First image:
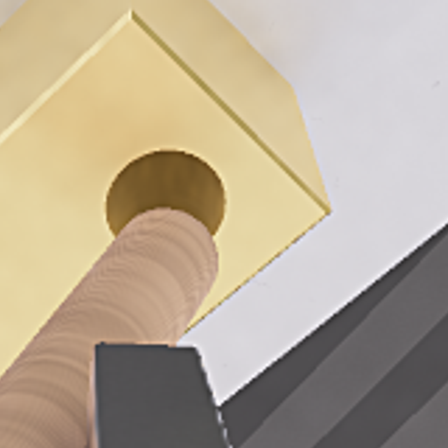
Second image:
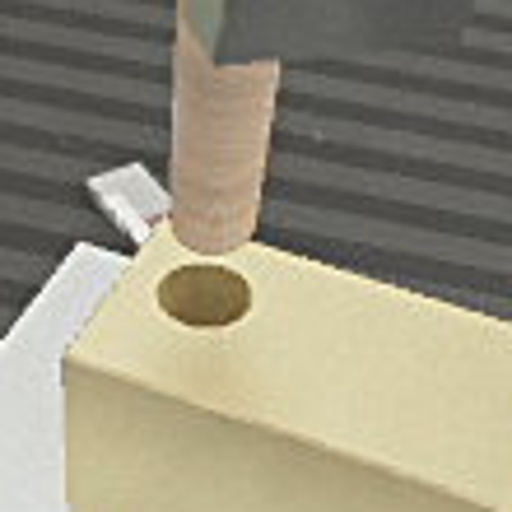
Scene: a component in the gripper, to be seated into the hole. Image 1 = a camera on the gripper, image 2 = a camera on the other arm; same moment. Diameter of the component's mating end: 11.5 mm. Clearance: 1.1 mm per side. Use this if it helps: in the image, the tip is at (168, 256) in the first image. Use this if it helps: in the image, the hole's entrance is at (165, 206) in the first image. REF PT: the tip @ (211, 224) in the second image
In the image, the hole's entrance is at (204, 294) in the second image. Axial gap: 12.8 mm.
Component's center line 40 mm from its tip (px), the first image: (66, 398)
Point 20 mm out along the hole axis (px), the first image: (176, 286)
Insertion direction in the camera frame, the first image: [0.06, -0.57, 0.82]
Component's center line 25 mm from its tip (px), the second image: (223, 102)
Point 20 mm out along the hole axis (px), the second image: (213, 178)
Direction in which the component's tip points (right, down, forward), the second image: [-0.02, 0.38, 0.93]
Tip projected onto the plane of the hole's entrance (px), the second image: (205, 296)
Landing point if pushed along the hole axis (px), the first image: (162, 206)
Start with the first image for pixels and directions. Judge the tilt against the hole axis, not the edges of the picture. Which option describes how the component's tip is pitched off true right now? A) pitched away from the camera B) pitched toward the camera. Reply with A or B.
A
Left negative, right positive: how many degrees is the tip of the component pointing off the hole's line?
15°
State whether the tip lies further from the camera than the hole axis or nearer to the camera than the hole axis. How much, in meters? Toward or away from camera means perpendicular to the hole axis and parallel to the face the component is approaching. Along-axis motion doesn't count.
0.0000 m
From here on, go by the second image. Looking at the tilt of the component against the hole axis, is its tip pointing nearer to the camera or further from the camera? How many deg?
Further, 18°
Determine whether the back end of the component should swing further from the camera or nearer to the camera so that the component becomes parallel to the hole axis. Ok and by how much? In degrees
Further, 18°
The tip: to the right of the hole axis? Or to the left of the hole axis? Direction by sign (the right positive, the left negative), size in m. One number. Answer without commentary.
0.0002
